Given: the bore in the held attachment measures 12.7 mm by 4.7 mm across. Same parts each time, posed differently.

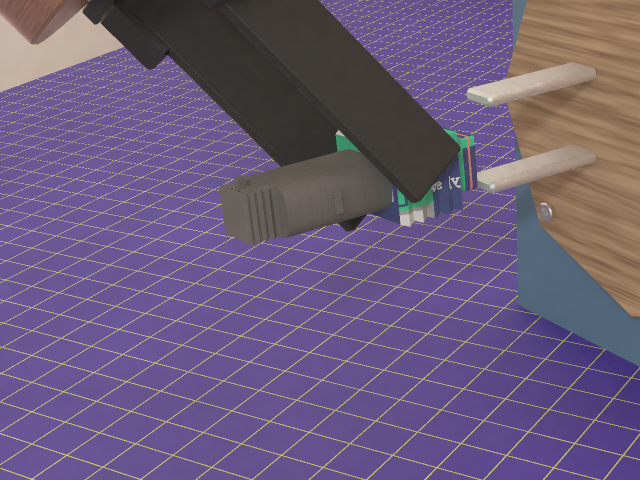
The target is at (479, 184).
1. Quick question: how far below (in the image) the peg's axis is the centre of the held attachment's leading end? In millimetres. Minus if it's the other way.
-10.4

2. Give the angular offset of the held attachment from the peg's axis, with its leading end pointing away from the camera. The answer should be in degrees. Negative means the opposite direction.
0

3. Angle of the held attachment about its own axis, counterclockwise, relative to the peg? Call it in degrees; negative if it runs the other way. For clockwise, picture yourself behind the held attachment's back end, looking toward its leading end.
+4

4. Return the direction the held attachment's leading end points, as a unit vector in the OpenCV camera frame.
[0.85, -0.25, 0.46]

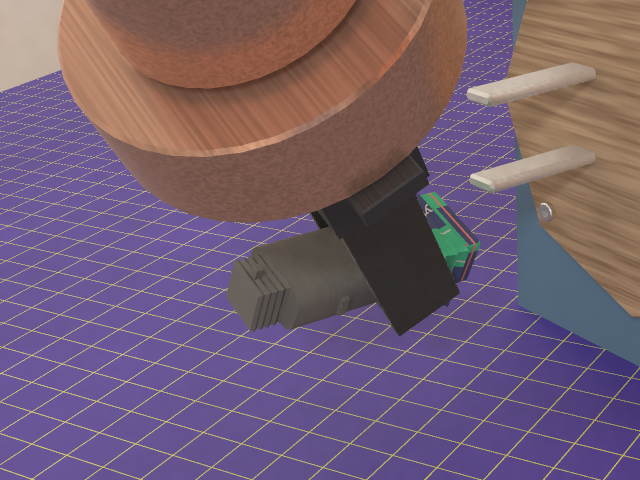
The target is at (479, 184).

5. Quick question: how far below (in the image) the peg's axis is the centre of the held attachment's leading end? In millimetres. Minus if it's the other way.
+11.7

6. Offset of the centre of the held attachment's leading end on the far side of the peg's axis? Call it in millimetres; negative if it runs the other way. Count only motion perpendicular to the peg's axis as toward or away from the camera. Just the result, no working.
+8.0

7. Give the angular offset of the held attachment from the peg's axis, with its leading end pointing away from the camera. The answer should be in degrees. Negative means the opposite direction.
+3

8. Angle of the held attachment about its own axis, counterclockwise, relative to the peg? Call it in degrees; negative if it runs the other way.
-25

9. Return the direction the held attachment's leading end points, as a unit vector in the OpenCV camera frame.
[0.83, -0.23, 0.51]

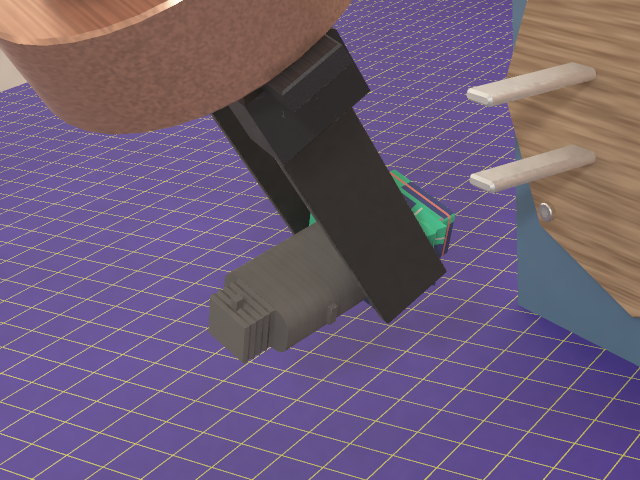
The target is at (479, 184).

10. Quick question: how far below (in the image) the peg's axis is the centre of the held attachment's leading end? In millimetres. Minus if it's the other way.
+2.4

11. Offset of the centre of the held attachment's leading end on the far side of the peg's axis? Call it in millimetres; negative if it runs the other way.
-4.5

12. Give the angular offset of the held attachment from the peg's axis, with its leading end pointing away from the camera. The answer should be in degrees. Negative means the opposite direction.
+6

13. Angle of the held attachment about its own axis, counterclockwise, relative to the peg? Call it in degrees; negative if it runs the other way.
-23

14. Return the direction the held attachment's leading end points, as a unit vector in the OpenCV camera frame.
[0.72, -0.43, 0.54]
